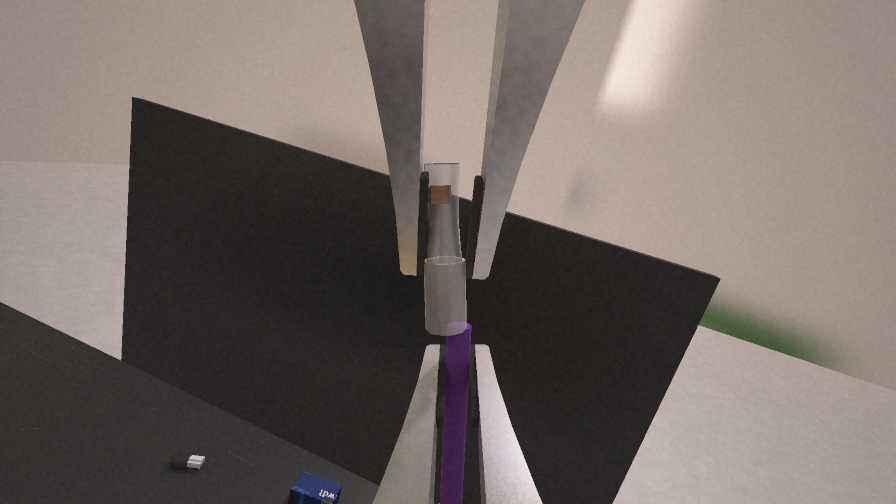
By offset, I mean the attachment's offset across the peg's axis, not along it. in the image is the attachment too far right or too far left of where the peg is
too far left
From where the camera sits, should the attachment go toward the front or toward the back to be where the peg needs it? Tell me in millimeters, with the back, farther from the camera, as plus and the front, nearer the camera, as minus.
+5.9 mm
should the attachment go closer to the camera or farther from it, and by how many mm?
farther from the camera, 5.9 mm
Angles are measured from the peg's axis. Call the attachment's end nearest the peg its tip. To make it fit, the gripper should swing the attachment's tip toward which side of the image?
Left
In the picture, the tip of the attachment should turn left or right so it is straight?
left
